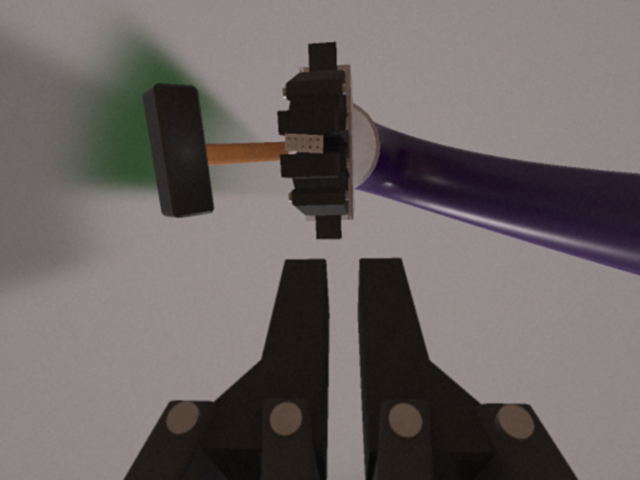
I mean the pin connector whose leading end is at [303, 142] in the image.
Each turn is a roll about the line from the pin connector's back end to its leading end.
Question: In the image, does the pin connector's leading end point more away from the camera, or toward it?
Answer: Toward

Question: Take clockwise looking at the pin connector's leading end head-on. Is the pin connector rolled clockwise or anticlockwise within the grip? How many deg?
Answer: Clockwise, 5 degrees
